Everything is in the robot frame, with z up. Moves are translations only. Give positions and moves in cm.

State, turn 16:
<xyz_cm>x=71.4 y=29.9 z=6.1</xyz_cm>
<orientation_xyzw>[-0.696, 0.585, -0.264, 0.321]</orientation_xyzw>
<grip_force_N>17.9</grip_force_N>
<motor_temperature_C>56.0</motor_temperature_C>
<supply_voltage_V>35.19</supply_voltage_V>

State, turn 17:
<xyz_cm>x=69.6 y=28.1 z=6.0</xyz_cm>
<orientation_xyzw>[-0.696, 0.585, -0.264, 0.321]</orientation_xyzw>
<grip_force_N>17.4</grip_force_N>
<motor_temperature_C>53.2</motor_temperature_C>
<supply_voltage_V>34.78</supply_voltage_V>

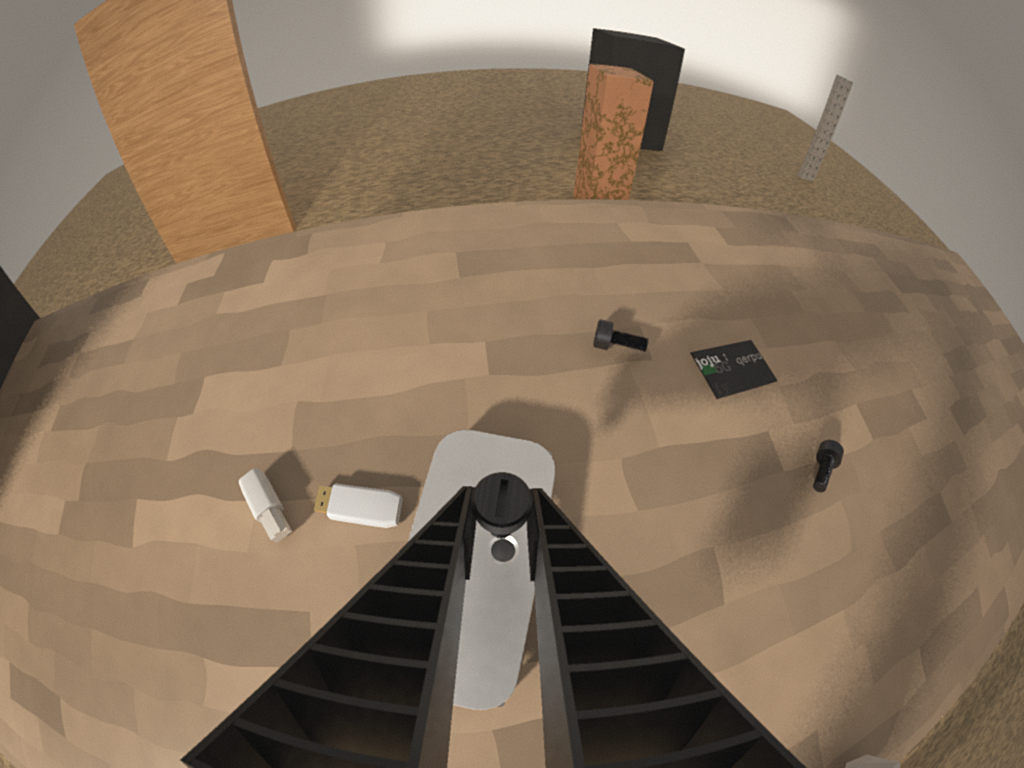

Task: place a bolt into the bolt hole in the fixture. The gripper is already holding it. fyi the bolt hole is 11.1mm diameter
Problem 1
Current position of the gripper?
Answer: x=69.6 y=28.1 z=6.0
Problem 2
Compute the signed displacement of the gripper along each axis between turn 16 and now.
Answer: x=-1.8 y=-1.8 z=-0.1
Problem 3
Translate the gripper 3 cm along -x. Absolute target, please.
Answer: x=66.6 y=28.1 z=6.0
